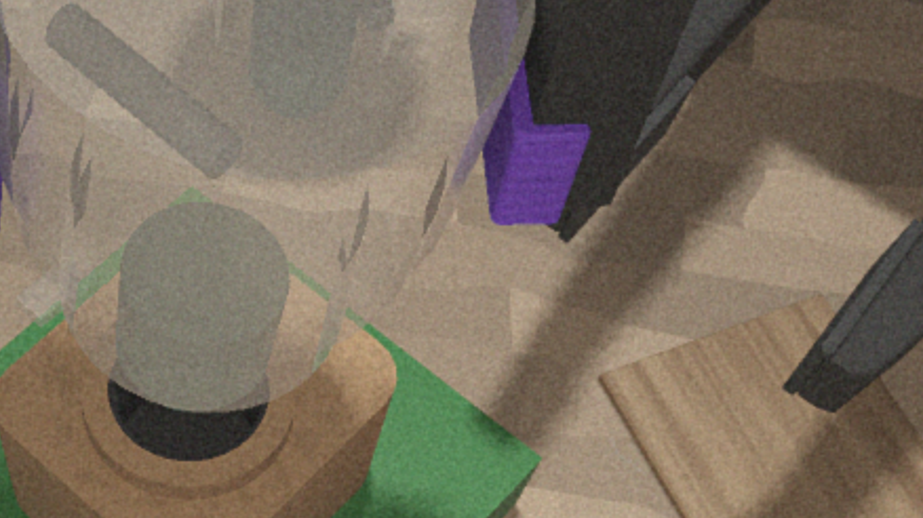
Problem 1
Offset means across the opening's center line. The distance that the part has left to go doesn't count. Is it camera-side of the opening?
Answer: Yes.
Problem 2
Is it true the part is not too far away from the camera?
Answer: Yes
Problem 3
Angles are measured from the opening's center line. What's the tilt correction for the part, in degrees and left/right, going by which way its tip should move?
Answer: 4° right
